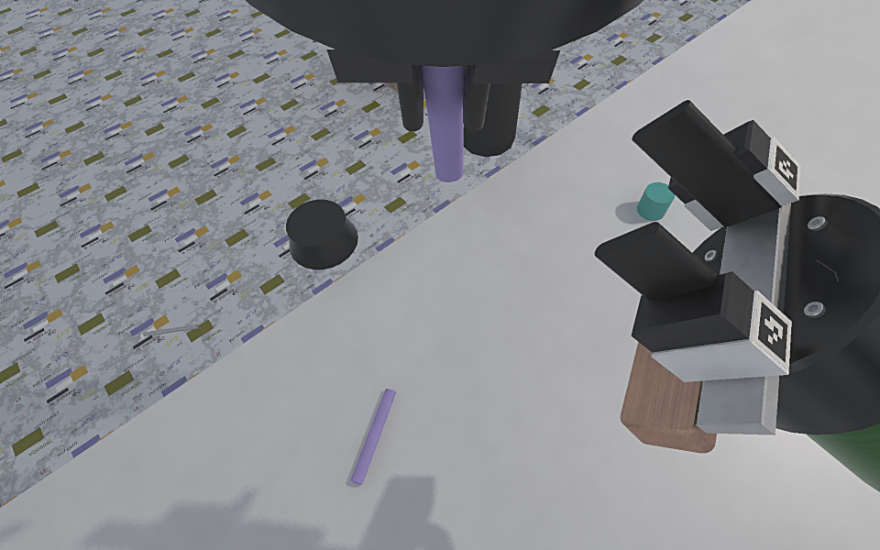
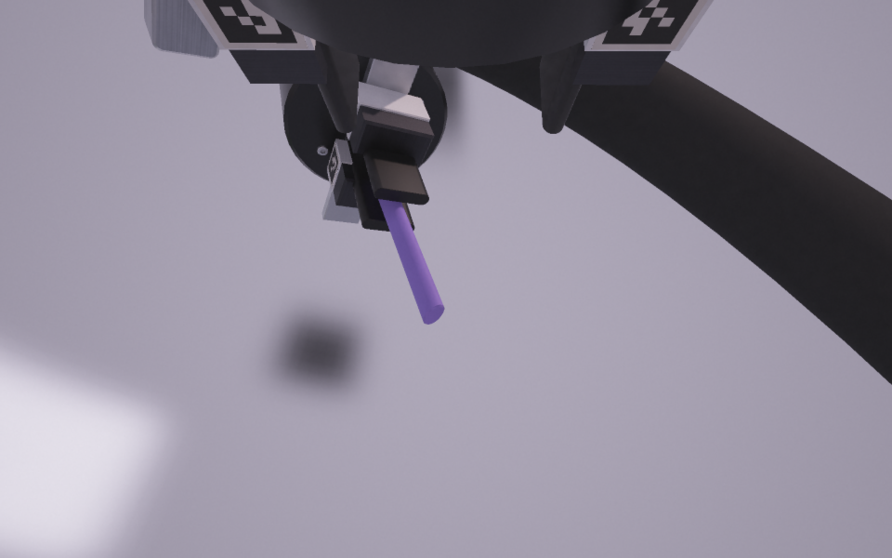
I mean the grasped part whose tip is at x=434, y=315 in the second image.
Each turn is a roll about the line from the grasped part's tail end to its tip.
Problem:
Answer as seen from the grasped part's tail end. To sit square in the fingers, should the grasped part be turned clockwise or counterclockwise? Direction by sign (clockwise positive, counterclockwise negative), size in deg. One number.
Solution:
4

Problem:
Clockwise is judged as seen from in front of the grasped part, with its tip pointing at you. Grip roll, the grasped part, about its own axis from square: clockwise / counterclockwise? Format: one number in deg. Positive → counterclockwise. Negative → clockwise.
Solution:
-4

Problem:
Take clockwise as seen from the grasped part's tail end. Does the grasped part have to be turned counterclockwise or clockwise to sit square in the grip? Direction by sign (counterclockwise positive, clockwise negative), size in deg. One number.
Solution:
-4
